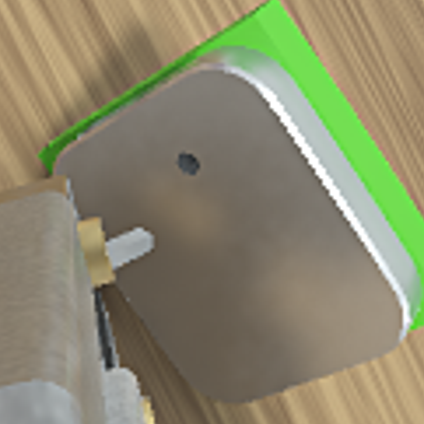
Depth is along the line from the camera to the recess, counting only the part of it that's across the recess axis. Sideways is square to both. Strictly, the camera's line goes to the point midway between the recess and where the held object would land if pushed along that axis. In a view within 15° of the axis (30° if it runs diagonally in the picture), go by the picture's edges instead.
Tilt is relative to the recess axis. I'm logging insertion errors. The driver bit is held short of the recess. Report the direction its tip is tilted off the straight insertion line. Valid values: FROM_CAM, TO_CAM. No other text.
FROM_CAM

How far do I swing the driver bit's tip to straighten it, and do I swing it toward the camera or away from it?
14°, toward the camera

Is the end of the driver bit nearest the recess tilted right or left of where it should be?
right

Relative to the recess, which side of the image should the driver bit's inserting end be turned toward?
Left

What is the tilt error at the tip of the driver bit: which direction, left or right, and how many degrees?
Right, 11°

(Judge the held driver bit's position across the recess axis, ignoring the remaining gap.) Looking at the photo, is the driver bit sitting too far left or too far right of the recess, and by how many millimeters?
Too far right, 3 mm

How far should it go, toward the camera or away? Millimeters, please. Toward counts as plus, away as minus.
-4 mm

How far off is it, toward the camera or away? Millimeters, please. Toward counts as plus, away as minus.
+4 mm

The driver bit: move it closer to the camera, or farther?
Farther
